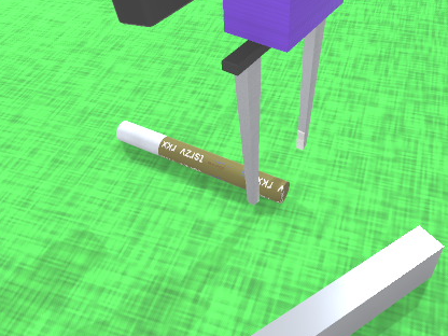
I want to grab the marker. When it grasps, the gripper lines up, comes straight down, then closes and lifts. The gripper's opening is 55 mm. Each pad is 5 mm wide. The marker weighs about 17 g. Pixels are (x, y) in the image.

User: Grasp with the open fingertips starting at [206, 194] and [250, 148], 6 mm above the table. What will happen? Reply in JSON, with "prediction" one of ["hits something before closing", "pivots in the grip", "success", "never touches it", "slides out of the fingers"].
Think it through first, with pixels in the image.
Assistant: Way in: clear.
The fingers overlap it by 10 mm from their tips.
Width at the pads: 16 mm
Once gripped, the pads press on it about 5° from head-on.
Weight: about 17 g
Center of mass: [197, 159], 25 mm horizontally from the middle of where it's gripped
The pads can hold that.
Answer: {"prediction": "success"}
